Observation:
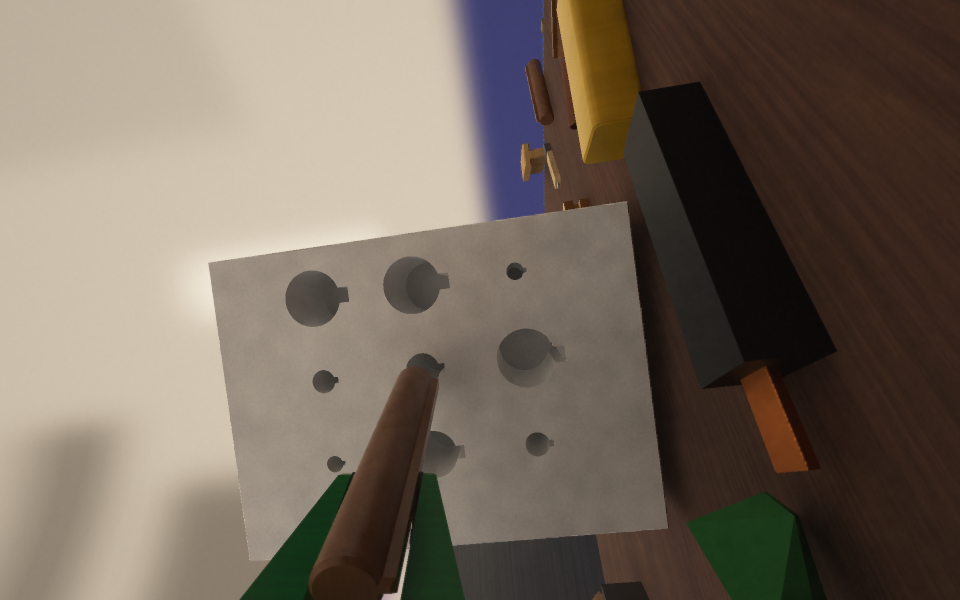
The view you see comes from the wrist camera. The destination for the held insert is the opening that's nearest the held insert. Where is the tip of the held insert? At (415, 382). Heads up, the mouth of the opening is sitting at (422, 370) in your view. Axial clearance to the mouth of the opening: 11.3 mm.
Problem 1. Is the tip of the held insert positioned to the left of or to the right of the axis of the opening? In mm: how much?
left, 0.1 mm
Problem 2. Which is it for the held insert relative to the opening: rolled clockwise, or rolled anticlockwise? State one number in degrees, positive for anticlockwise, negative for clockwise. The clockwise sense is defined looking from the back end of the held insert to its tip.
-7
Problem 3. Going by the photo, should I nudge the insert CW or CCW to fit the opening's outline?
Nudge it 7° CCW.
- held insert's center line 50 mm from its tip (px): (380, 484)
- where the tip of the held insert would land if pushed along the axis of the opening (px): (422, 375)
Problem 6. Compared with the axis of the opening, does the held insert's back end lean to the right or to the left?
right
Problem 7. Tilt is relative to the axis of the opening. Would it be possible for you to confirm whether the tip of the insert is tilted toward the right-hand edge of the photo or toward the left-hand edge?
It is tilted toward the left-hand edge.
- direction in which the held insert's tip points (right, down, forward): [-0.01, -0.25, 0.97]
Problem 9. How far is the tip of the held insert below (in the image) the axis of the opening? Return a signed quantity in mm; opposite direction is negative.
1.9
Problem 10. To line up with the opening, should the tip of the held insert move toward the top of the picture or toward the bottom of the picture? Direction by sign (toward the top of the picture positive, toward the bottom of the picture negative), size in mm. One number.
1.9
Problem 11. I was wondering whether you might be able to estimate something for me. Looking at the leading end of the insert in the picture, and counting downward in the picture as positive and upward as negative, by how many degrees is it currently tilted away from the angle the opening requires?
-13°
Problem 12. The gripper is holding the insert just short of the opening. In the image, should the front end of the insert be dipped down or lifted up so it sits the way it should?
down
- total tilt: 14°
